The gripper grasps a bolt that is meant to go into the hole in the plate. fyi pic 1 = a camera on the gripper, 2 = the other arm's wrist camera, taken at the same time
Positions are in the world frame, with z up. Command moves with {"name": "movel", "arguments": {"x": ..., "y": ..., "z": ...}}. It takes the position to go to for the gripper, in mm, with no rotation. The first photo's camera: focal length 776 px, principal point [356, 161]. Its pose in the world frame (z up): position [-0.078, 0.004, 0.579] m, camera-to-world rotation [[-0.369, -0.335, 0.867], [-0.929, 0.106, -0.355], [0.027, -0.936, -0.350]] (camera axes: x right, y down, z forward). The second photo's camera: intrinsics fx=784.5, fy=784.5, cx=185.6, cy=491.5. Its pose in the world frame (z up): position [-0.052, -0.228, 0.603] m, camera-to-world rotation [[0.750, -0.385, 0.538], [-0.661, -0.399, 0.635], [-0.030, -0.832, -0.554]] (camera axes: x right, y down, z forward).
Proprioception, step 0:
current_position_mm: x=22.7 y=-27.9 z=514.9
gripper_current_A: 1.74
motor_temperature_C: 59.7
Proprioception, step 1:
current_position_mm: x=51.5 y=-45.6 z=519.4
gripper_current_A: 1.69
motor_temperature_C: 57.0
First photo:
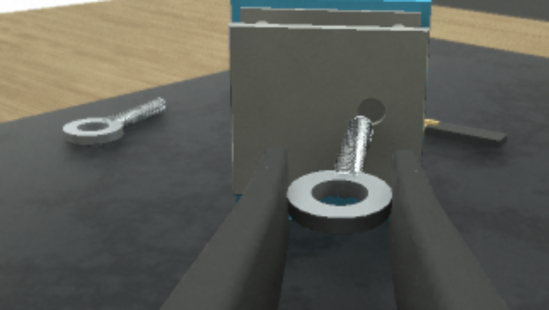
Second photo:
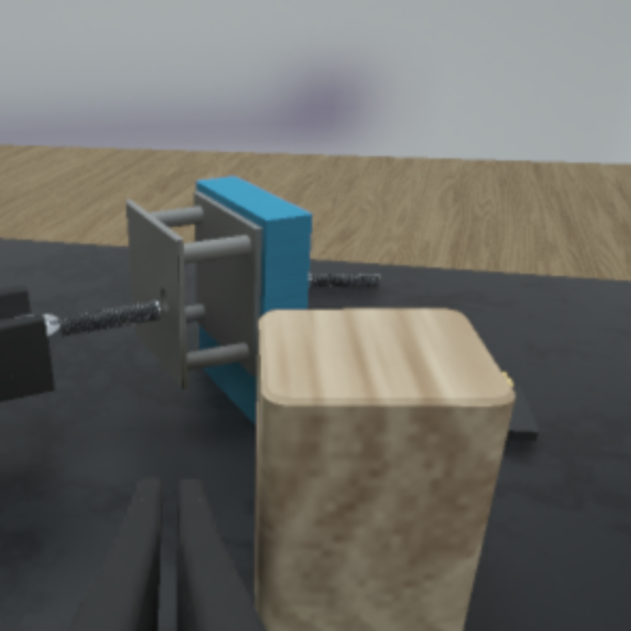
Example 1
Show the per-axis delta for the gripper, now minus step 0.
x=28.8 y=-17.7 z=4.5
